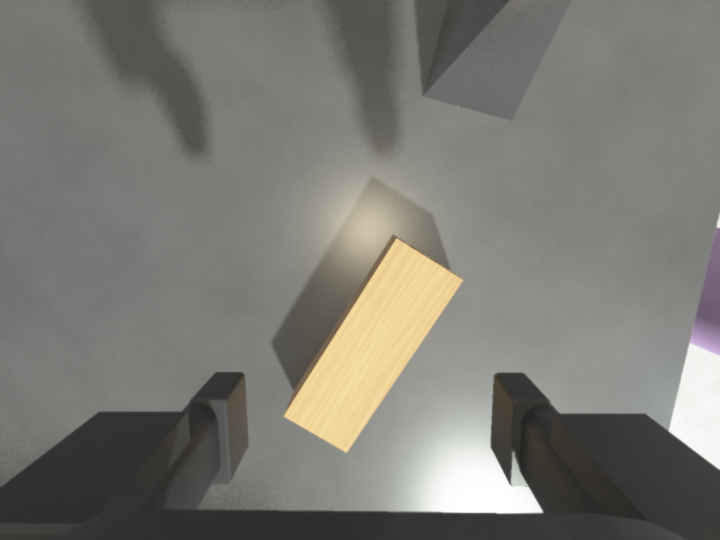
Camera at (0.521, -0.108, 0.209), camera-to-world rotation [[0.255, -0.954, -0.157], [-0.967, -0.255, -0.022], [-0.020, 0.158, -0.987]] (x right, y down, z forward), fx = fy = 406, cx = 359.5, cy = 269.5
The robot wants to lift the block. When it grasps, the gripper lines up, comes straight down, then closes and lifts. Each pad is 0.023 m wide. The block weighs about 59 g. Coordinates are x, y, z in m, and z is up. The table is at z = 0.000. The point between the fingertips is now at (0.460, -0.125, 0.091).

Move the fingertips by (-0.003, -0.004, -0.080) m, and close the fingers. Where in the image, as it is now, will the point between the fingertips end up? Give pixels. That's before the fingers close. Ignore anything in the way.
(373, 338)

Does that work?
Yes.
